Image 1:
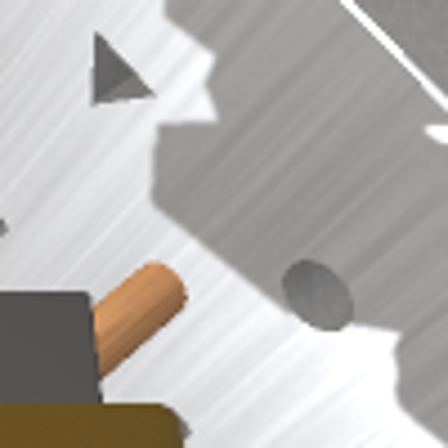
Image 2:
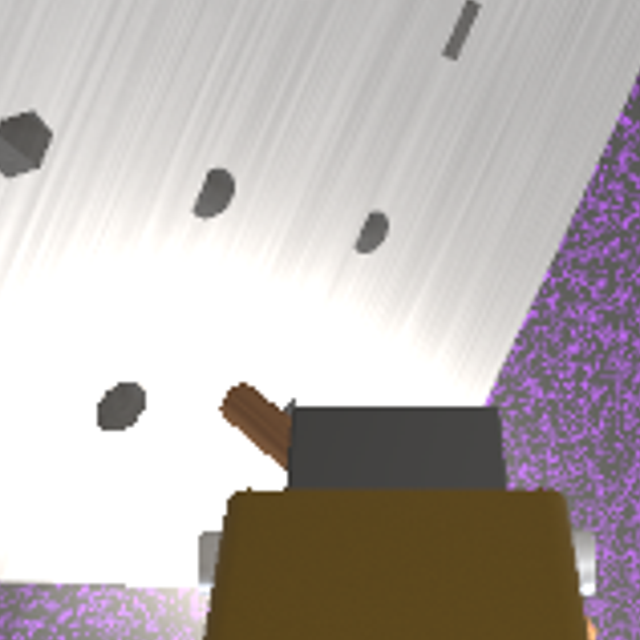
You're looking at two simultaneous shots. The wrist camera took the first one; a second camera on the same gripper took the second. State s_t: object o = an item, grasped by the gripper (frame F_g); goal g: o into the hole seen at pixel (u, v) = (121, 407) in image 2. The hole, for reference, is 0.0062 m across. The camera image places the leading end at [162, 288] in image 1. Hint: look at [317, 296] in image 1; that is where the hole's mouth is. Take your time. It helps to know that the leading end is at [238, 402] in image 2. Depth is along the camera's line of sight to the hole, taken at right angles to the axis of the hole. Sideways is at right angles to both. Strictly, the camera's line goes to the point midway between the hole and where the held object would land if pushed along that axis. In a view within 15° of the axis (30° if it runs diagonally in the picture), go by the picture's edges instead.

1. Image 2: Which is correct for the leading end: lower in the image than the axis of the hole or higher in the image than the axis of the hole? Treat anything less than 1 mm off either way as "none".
Higher
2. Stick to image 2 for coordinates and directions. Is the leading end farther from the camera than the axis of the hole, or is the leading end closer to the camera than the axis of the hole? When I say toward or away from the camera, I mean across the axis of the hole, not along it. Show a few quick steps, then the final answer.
Image 2: leading end at [238, 402], hole at [121, 407]
Image 1: leading end at [162, 288], hole at [317, 296]
Let g be the gap along the axis, d the offset away from image 2's camera, and s the offset downward in image 2
s ≈ -8.4 mm
In image 2 it looks 8.2 mm out along the axis: 0.7 g + 0.71 d + 0.03 s = 8.2
In image 1 it looks 8.3 mm out along the axis: 0.7 g - 0.32 d - 0.64 s = 8.3
Solving: g = 6.6 mm, d = 5.4 mm
Answer: Farther
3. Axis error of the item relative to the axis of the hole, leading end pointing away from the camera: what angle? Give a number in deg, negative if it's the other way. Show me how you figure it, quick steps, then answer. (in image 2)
If it were straight, the item would be seen about 48° from end-on
It's seen about 48° from end-on
Its back end leans 48 - 48 = 0°
Answer: 0
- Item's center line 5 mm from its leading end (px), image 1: [125, 319]
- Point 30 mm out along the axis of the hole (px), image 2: [294, 567]
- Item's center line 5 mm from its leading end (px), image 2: [266, 425]
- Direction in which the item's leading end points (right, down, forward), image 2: [-0.63, -0.37, 0.68]
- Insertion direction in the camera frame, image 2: [-0.63, -0.37, 0.68]
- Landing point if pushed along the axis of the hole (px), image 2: [202, 371]
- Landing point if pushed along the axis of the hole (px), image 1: [209, 248]
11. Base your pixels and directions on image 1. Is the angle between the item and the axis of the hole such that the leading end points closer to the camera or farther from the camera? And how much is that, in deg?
0°
